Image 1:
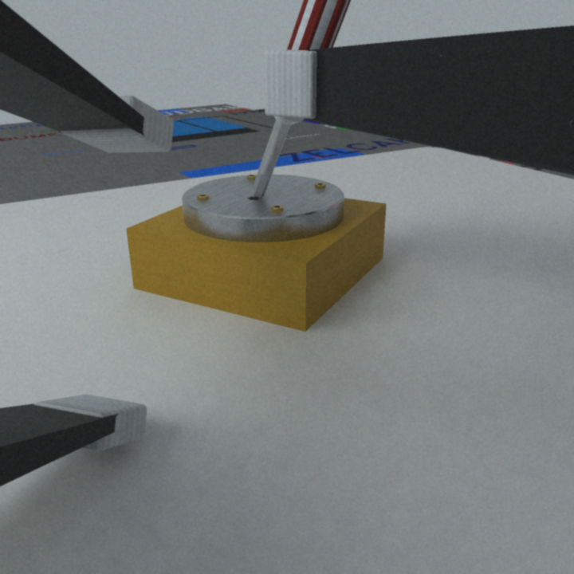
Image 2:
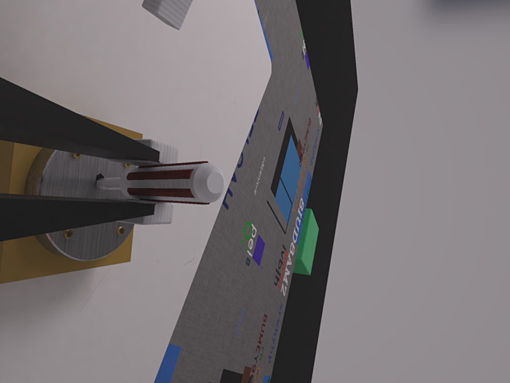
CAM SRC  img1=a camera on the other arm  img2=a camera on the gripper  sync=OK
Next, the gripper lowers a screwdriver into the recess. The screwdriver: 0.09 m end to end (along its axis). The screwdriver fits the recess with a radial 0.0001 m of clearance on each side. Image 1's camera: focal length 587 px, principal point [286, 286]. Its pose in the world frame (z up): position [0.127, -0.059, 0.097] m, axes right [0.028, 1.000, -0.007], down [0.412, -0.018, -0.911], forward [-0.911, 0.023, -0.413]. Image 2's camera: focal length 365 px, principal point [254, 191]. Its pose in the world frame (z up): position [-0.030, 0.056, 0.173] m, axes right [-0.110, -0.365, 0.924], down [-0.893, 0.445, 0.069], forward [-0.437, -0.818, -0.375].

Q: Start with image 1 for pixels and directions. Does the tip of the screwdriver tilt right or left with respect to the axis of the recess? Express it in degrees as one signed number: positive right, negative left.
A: -19
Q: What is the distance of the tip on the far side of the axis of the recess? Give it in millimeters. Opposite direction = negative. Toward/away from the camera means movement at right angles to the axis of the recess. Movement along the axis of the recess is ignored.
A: 1.9
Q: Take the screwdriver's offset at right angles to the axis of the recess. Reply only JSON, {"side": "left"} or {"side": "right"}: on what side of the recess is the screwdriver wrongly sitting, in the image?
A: {"side": "right"}
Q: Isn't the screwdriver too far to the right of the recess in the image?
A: Yes
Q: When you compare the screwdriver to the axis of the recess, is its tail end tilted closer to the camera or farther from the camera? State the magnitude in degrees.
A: 14° closer
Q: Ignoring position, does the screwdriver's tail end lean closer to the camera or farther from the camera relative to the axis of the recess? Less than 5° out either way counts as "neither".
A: Closer
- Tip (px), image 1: [257, 194]
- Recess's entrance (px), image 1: [254, 198]
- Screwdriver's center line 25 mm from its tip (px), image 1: [277, 136]
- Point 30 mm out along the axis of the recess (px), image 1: [252, 118]
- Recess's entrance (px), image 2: [100, 179]
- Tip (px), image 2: [101, 183]
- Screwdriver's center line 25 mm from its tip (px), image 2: [123, 183]
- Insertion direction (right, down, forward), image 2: [-0.92, -0.07, 0.37]
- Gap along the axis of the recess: 1.0 mm
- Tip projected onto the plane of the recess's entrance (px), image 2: [99, 183]
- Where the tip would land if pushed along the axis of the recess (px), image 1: [257, 196]
